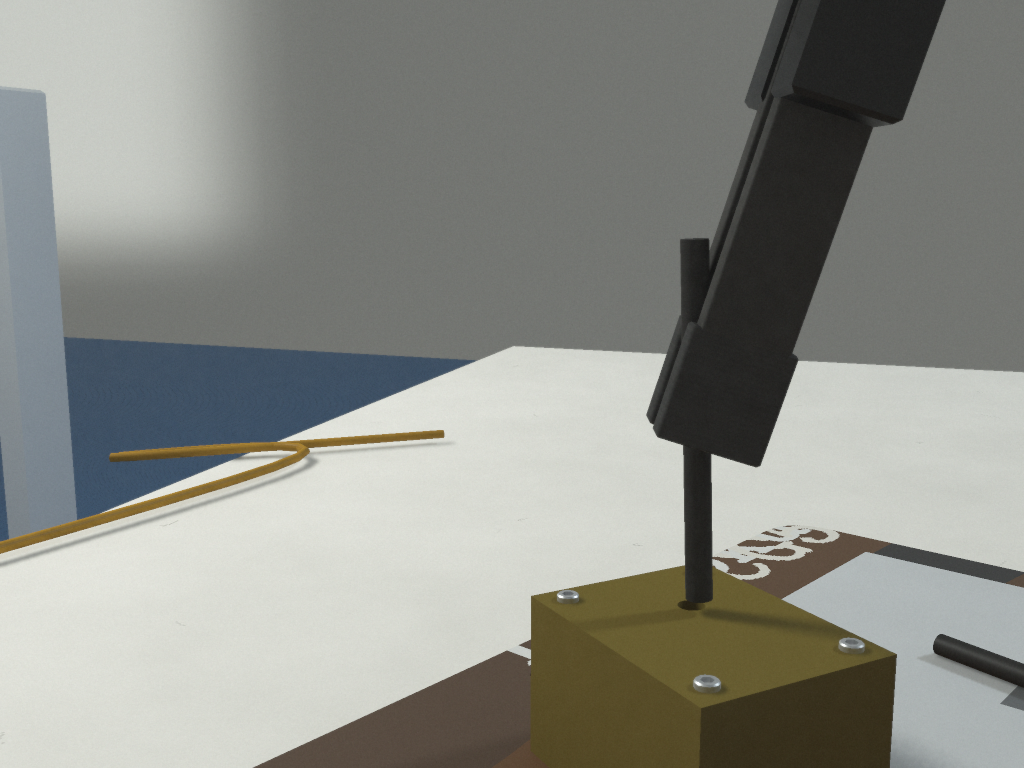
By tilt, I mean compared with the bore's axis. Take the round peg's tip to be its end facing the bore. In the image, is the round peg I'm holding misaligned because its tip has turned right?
Yes
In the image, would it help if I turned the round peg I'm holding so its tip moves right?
No
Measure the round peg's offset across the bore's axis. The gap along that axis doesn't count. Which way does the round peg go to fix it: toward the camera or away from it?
Away from the camera, 3.1 mm.
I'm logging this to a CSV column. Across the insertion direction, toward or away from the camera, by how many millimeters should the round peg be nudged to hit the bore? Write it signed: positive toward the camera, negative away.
-3.1
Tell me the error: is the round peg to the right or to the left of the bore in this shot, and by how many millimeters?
To the right, 1.5 millimeters
